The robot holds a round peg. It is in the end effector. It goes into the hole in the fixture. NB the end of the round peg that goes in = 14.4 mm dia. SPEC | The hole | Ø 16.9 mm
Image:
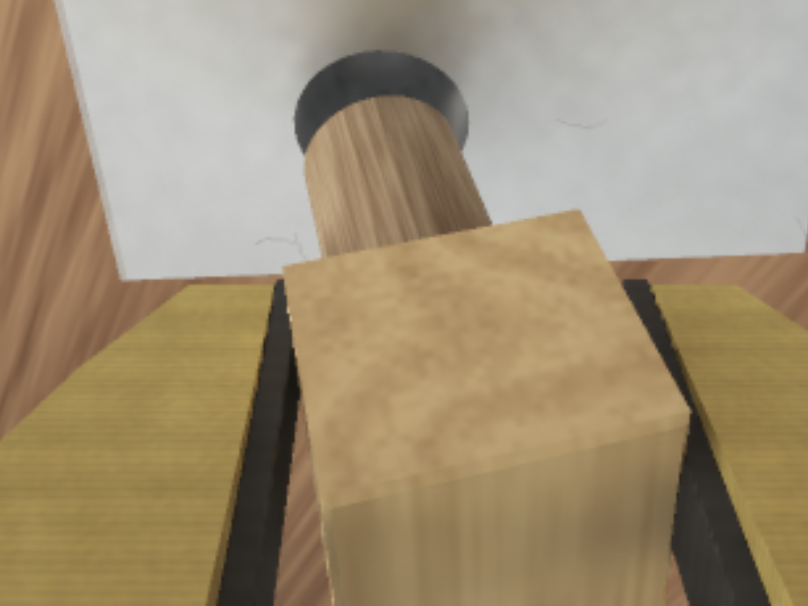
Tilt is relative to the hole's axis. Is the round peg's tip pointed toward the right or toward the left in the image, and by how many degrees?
Toward the left, 12°
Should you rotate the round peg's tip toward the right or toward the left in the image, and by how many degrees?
Toward the right, 12°
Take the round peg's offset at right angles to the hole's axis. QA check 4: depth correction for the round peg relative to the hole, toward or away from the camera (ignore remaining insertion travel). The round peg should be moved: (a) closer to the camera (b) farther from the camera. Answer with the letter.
a
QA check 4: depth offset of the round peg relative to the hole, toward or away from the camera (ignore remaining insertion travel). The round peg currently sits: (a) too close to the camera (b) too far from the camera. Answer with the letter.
b
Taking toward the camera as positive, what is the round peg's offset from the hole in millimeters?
-0.8 mm
